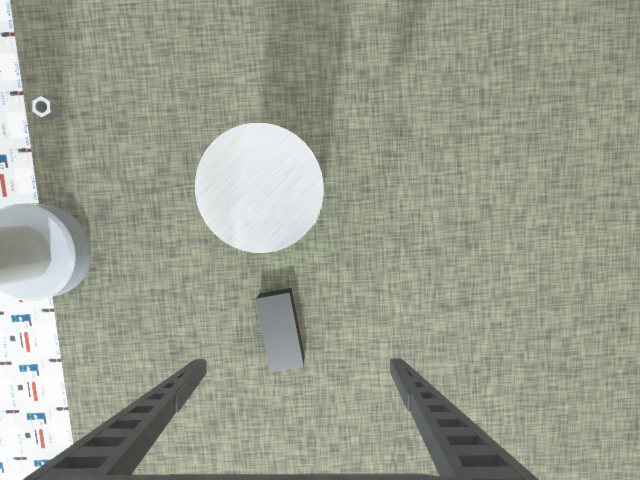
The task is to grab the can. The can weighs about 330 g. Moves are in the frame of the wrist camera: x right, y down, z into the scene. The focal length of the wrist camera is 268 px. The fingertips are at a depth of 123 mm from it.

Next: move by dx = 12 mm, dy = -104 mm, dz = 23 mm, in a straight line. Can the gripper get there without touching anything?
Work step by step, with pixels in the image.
Path of the gripper's tip: [298, 365] to [324, 154]
Height above the table: 143 mm to 111 mm
After 72 mm, a finger hits the can at [234, 210].
Answer: No
